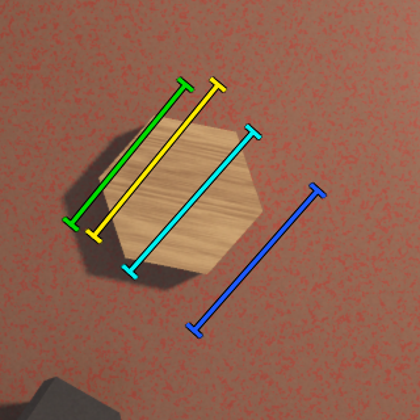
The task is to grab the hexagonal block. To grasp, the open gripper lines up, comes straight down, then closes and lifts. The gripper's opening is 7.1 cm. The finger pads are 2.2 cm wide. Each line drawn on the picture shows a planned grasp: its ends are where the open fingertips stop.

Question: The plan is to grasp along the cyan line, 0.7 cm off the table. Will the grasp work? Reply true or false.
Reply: true
